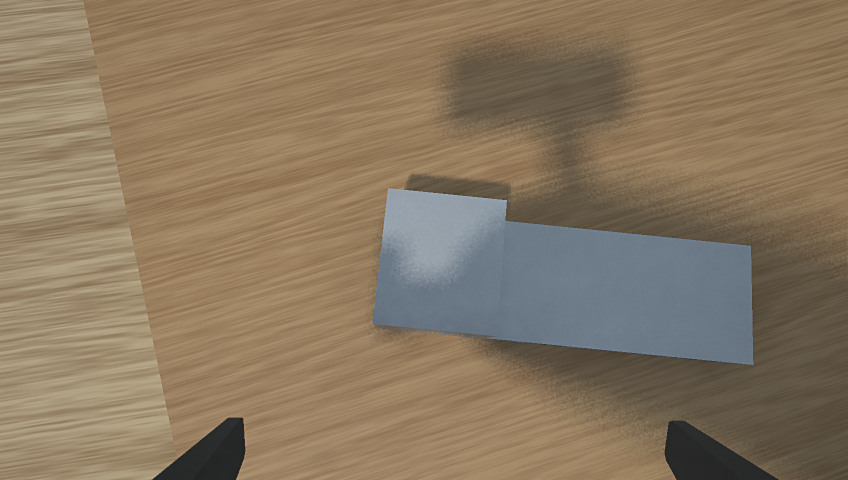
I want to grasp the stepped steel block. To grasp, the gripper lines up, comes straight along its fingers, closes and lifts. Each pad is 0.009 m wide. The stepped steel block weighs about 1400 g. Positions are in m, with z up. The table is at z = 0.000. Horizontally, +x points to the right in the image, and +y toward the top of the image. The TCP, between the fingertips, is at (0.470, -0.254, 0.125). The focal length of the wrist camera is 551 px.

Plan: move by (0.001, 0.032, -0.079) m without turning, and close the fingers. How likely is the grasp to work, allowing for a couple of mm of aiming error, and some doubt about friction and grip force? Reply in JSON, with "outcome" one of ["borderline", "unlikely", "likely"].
{"outcome": "unlikely"}

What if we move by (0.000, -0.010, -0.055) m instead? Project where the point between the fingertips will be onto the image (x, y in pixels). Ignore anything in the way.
(442, 442)

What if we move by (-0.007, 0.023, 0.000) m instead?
(420, 319)
